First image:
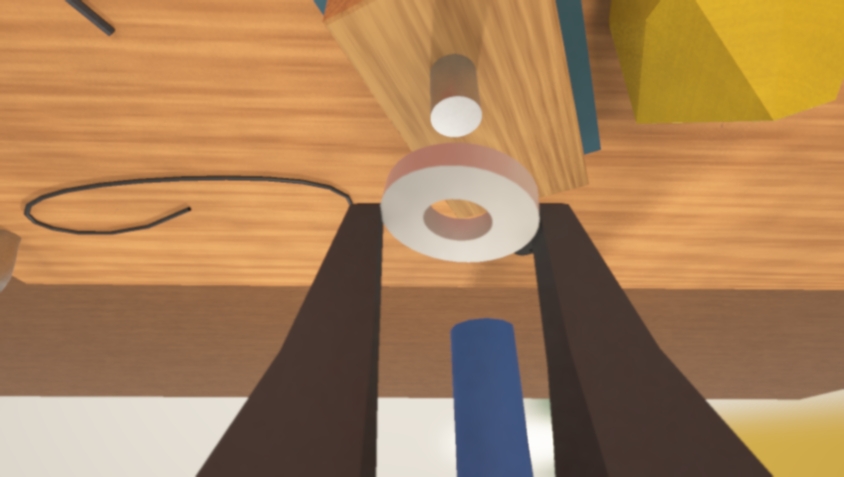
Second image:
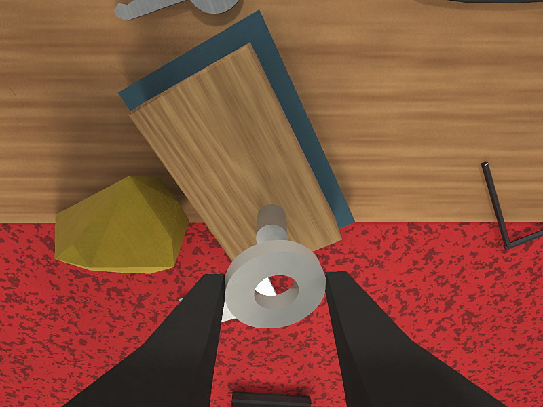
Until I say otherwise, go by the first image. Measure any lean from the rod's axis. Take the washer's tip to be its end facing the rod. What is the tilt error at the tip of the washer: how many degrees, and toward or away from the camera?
2° away from the camera
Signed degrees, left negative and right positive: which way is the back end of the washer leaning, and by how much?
-8°
